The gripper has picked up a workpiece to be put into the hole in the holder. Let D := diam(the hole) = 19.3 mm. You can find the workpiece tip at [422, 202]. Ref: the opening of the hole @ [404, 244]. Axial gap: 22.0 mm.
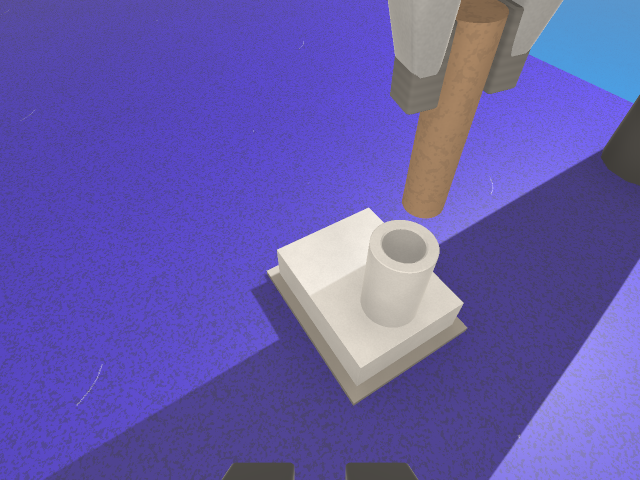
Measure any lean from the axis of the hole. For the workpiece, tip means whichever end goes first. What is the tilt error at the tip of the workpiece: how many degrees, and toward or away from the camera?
3.4° away from the camera
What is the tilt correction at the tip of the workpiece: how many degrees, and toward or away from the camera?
3.4° toward the camera
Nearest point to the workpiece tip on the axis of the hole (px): [413, 208]
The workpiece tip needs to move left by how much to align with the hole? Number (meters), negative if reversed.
0.003
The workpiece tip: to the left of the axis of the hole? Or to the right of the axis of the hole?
Right
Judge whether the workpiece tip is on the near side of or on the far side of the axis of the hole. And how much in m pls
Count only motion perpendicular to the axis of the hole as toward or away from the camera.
Far side, 0.004 m
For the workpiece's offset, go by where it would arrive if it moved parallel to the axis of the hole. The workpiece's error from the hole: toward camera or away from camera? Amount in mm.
Away from camera, 4 mm.
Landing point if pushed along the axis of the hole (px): [412, 238]
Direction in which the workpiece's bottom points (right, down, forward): [0.03, 0.61, 0.79]
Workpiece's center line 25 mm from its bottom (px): [435, 153]
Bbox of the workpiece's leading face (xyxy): [401, 188, 443, 218]
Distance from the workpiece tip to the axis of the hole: 0.005 m
